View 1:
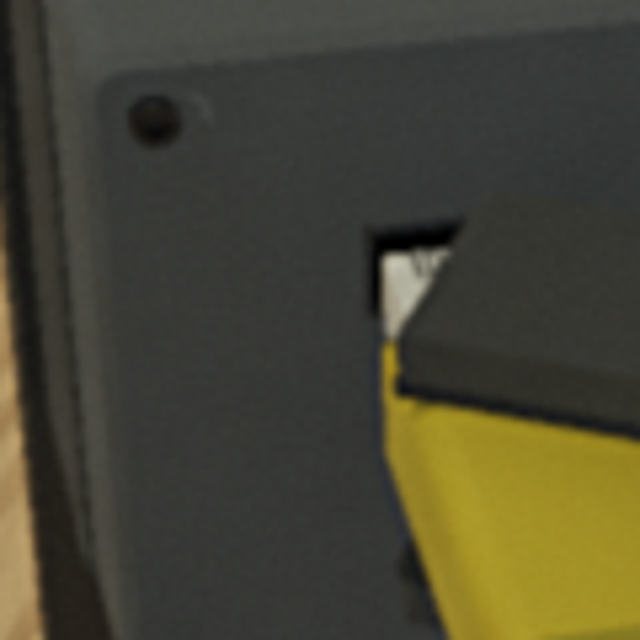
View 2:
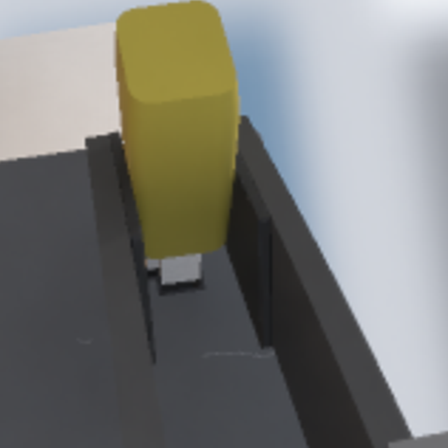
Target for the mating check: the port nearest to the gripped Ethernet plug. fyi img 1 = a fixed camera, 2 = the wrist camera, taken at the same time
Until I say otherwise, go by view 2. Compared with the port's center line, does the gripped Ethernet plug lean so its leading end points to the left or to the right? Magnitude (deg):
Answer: 0 deg

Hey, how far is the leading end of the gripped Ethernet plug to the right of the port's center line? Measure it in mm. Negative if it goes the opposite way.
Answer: -0.1

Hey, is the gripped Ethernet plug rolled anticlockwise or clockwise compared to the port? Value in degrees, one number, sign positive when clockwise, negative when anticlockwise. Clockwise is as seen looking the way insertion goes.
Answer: 0
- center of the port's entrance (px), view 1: (447,264)
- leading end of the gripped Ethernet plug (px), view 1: (456,283)
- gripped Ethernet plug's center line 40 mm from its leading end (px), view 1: (570,577)
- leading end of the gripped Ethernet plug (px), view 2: (175,253)
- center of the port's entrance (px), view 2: (176,259)
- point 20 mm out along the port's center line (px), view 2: (177,202)
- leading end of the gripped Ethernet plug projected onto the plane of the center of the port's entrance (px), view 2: (175,260)
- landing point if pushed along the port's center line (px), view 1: (449,265)

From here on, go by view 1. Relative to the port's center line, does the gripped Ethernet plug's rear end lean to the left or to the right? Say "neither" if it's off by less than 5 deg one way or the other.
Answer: neither
